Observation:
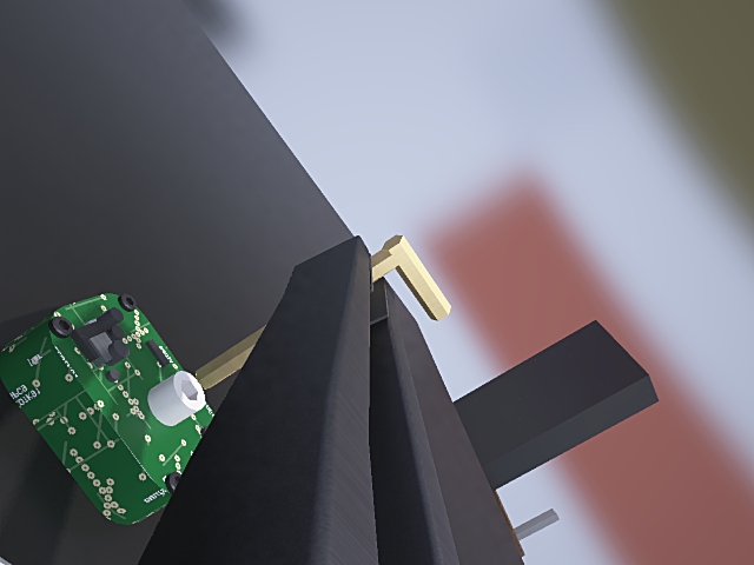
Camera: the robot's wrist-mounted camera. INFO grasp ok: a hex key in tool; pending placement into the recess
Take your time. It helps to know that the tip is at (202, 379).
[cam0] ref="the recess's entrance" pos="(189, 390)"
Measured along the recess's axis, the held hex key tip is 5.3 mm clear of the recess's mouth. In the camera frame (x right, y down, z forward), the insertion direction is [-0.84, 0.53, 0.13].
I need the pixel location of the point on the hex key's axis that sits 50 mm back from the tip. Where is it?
(338, 291)

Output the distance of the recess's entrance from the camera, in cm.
16.7 cm

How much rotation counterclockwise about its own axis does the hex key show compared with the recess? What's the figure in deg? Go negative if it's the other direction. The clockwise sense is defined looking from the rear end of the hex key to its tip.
20

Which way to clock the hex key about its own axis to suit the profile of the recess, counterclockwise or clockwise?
Clockwise

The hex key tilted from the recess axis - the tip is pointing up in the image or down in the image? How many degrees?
Down, 1°

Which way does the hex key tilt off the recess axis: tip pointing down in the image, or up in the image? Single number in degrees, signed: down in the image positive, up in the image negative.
1

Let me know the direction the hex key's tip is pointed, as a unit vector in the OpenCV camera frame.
[-0.83, 0.54, 0.13]

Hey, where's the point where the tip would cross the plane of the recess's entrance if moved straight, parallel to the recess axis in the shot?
(188, 388)

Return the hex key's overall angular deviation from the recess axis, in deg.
1°
